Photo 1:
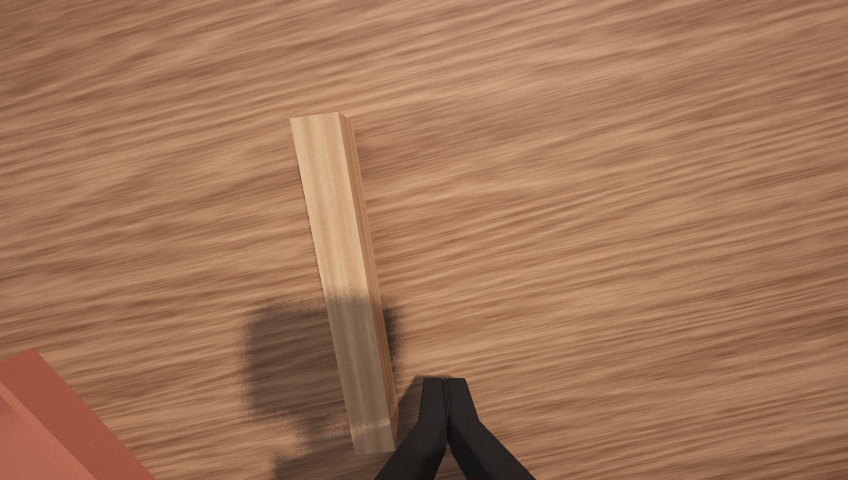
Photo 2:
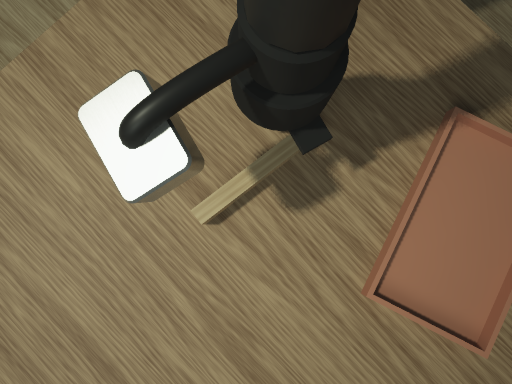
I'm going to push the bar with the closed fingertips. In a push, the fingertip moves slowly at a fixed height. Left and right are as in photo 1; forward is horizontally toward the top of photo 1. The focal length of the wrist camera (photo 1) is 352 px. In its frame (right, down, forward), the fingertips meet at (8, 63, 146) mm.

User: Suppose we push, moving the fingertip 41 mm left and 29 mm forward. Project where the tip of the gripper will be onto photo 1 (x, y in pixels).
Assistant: (343, 329)

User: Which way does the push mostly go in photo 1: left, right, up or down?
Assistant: left

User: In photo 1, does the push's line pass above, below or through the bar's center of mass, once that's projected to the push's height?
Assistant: Below it

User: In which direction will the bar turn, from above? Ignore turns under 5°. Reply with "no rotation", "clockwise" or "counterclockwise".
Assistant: clockwise
